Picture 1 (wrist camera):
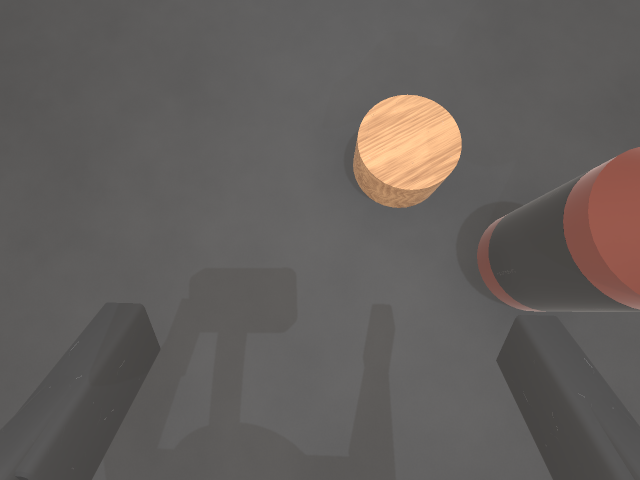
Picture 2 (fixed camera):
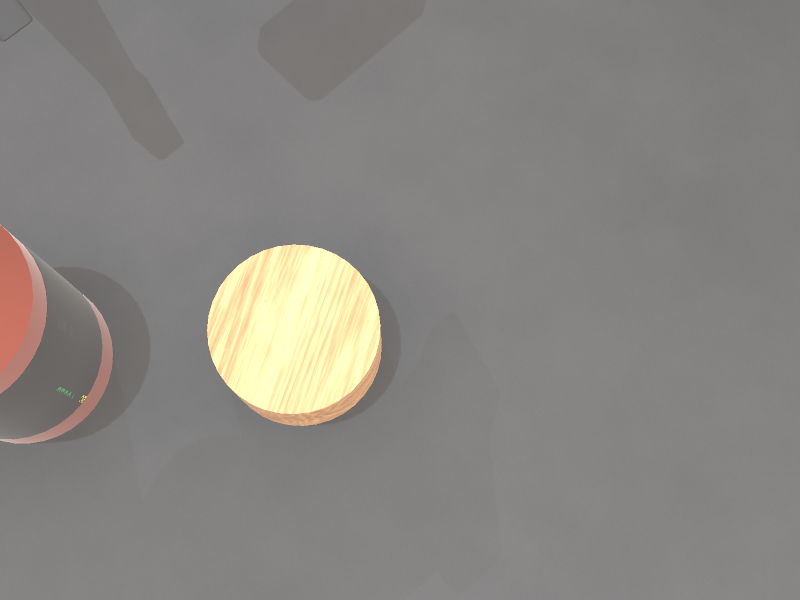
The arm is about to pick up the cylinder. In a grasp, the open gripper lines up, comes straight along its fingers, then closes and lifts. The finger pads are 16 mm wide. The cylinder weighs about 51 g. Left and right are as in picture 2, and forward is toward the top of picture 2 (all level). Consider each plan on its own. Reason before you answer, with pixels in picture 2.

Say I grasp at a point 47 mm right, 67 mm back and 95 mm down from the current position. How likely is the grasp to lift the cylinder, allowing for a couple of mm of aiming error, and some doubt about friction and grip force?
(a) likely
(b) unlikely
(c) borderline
Open fingertips: [236, 322] and [439, 154]
Their height above the table: 16 mm
Way in: a finger hits the cylinder at [215, 297].
Answer: b

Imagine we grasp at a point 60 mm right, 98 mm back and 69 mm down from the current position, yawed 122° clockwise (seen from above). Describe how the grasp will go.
Open fingertips: [354, 167] and [397, 447]
Their height above the table: 42 mm
Way in: clear.
Between the pads: nothing. They close 6 mm short of it.
Answer: The fingers miss it, and close on air.
